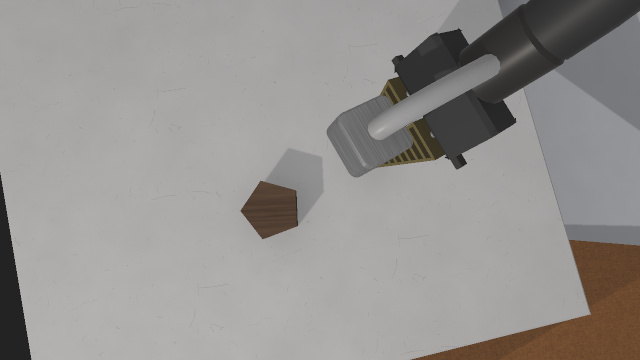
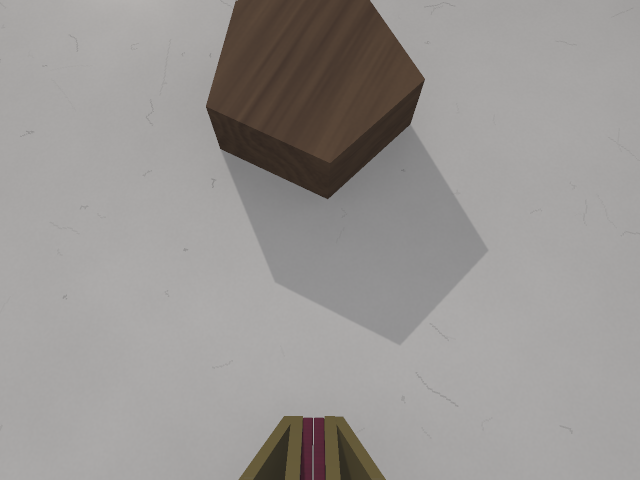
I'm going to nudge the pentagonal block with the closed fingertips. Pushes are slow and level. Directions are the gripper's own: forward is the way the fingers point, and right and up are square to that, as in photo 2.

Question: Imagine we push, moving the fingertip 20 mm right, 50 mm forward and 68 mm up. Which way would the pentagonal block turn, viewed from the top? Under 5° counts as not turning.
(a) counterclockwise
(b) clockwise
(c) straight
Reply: a

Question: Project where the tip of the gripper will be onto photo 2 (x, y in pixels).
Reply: (392, 101)

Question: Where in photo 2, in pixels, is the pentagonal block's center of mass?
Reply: (311, 88)
